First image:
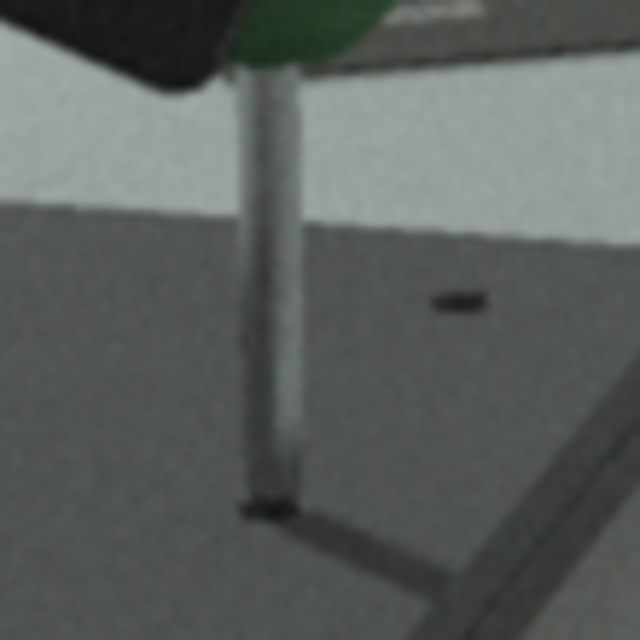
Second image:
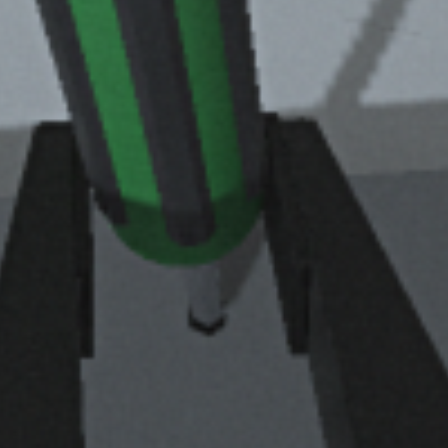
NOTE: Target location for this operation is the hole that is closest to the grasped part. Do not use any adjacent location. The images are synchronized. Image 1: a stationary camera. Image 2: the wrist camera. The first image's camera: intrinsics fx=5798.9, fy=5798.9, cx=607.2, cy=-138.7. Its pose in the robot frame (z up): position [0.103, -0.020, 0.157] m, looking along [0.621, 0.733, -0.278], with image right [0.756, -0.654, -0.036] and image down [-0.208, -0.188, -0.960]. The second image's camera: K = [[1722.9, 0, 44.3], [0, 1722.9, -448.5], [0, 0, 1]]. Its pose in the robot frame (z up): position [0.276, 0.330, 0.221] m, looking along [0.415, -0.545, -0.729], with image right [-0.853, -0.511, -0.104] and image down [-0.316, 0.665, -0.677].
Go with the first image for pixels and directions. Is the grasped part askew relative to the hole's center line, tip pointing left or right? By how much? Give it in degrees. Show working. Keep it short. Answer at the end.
Tip at [272, 489]
30 mm back along its center line: [268, 54]
If it were straight, that would be at [248, 59]
The difference has a component of 19.6 px right
At about 15.43 px/mm, that's 19.6 / 15.43 = 1.3 mm
Its rear end leans asin(1.3 / 30) = 2° that way, so its tip points left
Answer: Left, 2 deg
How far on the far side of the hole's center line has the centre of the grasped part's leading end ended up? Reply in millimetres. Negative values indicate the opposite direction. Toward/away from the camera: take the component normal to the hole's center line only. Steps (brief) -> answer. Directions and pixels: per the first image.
The first image: tip at [272, 489], hole at [272, 508]
The second image: tip at [207, 308], hole at [207, 313]
Let g be the gap along the axis, d the offset away from the first image's camera, and s the offset to the right in the first image
s ≈ 0.1 mm
In the first image it looks 1.2 mm out along the axis: 0.92 g + 0.38 d = 1.2
In the second image it looks 0.1 mm across the axis (right is positive): -0.94 d - 0.35 s = 0.1
Solving: g = 1.4 mm, d = -0.1 mm
Answer: -0.1
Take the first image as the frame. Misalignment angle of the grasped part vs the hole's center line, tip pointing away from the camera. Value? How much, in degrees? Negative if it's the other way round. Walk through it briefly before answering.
If it were straight, the grasped part would be seen about 68° from end-on
It's seen about 70° from end-on
Its rear end leans 70 - 68 = 2° farther from the camera, so its tip points closer to the camera
Answer: -2
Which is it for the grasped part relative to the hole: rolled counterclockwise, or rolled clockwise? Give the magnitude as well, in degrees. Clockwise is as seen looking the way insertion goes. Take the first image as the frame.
Can't tell exactly from this view: somewhere between 13 deg clockwise and 17 deg counterclockwise. A closer look or another angle would help.
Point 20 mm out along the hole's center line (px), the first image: [256, 224]
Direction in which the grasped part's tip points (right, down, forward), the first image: [0.00, 0.97, 0.25]
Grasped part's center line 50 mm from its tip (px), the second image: [166, 111]
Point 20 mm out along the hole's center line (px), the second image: [201, 249]
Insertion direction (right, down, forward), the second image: [0.10, 0.68, 0.73]
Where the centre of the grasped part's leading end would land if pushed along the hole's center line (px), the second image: [208, 312]
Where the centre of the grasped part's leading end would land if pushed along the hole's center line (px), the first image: [273, 509]
